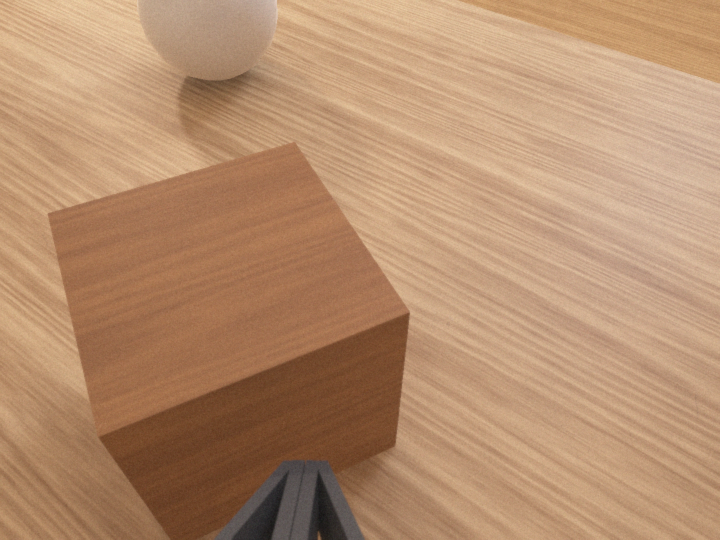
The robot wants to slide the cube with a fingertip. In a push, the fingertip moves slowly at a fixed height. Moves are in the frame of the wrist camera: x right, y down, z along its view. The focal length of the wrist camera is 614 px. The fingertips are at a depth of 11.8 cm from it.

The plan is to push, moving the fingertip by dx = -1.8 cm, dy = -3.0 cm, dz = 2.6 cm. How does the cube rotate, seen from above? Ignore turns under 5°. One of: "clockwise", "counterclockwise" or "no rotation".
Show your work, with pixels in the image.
The push goes from (306, 490) to (238, 321).
In the image, it goes mostly up.
The center of mass is at (237, 340). Projected to the push's height, it's at (227, 304).
The push's line passes through the center of mass.
Pushing up, through the center of mass, slides it with almost no turn.
Answer: no rotation
